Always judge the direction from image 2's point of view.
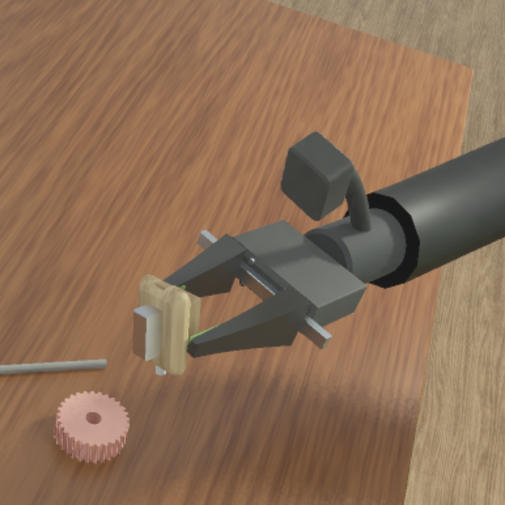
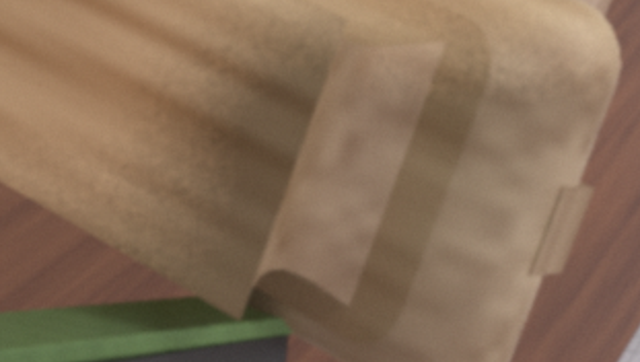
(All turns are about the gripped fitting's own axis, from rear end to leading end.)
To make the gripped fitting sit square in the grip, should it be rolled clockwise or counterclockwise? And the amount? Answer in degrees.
Counterclockwise, 16°
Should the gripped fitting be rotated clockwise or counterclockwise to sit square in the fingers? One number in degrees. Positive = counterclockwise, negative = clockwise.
16
